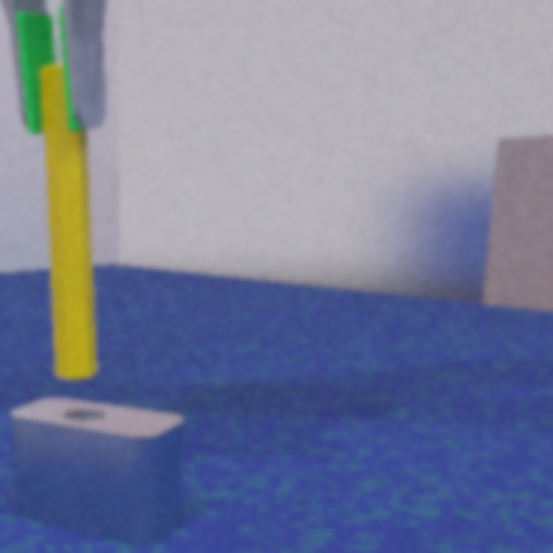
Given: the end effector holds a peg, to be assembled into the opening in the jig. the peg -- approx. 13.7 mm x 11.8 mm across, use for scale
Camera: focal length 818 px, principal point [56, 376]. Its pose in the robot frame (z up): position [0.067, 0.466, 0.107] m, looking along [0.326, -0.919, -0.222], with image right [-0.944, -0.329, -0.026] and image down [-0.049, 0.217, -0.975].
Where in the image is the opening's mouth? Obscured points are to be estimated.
[84, 414]
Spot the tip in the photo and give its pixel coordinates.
[76, 376]
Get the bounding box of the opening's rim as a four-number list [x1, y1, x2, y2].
[63, 409, 104, 420]
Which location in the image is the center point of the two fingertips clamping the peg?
[65, 131]
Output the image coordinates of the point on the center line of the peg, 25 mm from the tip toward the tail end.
[73, 301]
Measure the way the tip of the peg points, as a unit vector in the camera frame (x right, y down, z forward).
[0.05, 0.98, 0.21]
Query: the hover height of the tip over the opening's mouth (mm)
11.8
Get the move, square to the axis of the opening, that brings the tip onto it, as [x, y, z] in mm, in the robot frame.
[-3.9, 4.8, 0.0]
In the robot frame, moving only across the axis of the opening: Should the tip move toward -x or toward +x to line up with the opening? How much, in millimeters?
3.9 mm -x
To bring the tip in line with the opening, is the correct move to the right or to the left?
right
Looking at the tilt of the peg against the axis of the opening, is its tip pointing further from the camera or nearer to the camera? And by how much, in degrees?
1° nearer
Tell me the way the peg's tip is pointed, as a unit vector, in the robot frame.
[-0.03, 0.01, -1.00]
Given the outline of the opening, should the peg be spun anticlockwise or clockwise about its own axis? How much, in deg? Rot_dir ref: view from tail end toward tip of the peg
Unclear from this view: somewhere between 3° anticlockwise and 37° anticlockwise. A closer look or another angle would help.
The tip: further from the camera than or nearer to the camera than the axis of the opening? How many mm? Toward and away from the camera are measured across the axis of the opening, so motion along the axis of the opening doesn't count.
Can't tell exactly from this view: somewhere between 3.0 mm further and 19.0 mm further. A closer look or another angle would help.
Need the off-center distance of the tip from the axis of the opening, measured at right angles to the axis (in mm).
6.2
